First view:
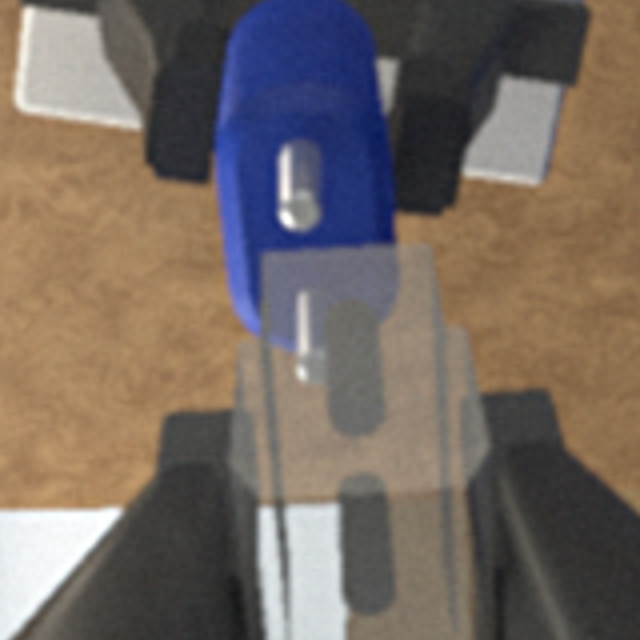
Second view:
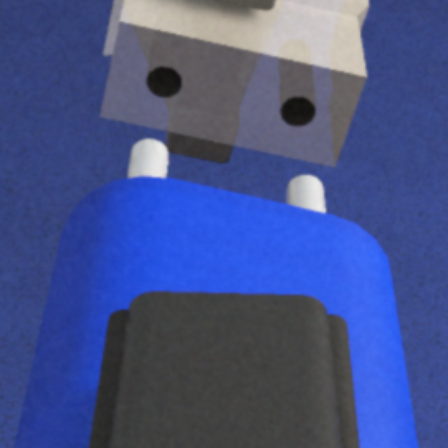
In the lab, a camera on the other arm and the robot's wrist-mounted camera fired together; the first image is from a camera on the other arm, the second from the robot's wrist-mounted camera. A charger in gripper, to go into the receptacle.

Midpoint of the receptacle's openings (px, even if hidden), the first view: (356, 410)
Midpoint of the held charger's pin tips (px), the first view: (309, 292)
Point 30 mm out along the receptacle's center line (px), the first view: (348, 277)
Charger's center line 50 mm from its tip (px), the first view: (307, 134)
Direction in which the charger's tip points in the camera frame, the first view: [0.03, 0.27, -0.96]
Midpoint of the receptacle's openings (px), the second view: (231, 97)
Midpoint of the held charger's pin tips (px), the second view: (228, 170)
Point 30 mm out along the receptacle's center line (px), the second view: (226, 226)
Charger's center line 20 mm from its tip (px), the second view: (225, 276)
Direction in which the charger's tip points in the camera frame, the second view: [0.01, -0.57, 0.82]
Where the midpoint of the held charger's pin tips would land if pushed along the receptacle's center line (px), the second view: (231, 69)
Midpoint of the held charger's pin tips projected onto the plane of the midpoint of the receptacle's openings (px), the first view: (311, 403)

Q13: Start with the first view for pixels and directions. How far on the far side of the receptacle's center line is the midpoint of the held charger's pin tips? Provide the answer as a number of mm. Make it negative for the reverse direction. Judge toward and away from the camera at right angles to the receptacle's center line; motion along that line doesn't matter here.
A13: -0.9

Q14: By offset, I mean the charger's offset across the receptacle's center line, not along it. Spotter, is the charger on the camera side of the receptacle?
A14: Yes

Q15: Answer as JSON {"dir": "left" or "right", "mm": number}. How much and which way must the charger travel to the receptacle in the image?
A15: {"dir": "right", "mm": 4.3}

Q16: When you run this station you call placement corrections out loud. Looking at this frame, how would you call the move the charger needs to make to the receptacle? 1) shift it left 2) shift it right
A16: 2

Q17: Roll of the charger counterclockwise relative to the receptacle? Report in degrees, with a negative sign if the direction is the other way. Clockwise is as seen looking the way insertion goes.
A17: -1

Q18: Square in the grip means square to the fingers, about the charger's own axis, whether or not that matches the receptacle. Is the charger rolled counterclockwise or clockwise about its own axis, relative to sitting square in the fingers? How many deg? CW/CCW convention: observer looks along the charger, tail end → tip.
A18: Clockwise, 14°
